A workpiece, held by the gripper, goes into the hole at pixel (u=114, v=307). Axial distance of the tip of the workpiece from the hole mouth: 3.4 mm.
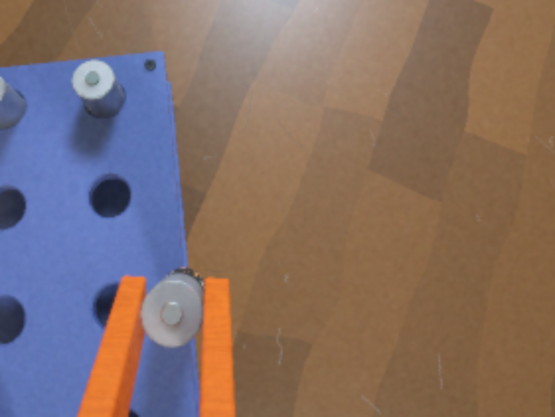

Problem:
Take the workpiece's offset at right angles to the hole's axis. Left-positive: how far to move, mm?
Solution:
22.8 mm
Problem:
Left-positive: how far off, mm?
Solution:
-22.8 mm
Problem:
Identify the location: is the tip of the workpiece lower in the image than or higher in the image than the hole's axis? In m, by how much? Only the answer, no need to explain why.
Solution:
Higher, 0.0054 m
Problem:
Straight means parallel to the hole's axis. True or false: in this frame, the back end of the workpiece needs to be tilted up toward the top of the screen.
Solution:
True
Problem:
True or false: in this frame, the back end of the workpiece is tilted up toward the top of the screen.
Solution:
False
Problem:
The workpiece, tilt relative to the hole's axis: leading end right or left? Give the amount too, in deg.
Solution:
Left, 0.5°
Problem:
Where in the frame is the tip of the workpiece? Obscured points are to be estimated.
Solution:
(183, 290)
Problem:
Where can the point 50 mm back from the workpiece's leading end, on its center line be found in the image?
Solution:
(172, 313)
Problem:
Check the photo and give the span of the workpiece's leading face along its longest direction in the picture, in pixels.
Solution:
46 px
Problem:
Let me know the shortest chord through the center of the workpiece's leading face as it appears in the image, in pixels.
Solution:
44 px
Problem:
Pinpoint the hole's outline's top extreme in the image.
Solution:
(115, 284)
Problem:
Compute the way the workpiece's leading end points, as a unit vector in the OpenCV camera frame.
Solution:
[0.00, 0.23, 0.97]
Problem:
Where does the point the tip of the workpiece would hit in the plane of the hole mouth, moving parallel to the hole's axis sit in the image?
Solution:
(184, 290)
